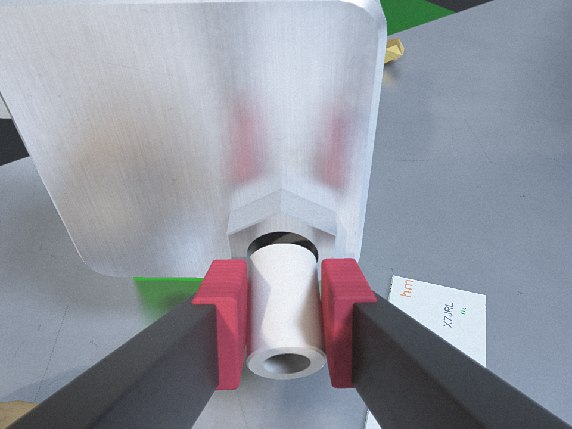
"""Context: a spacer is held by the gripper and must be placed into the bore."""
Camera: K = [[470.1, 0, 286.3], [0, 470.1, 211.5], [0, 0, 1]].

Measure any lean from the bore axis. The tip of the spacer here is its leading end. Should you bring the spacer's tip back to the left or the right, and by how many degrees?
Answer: The right, 4.4°

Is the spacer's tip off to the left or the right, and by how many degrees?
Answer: The left, 4.4°

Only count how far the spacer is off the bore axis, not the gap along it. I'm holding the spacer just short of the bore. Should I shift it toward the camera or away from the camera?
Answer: I should shift it toward the camera.

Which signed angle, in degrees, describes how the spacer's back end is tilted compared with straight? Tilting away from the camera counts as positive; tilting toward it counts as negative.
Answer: +4.6°

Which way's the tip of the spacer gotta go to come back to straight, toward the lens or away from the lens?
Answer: Away

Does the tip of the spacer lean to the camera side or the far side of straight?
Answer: It leans to the camera side, by 4.6°.
